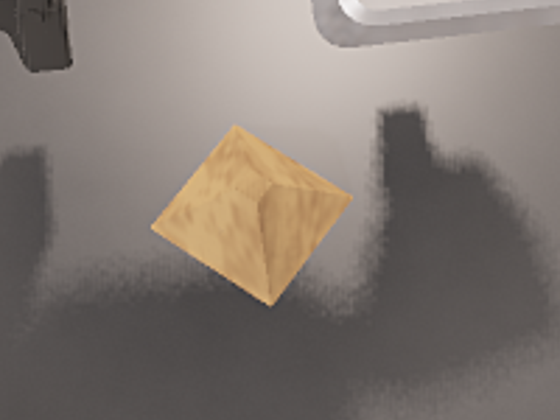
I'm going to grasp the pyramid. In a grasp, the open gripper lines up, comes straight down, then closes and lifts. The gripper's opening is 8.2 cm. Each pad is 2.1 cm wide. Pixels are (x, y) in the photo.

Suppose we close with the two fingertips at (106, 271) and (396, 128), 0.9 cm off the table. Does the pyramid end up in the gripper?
No
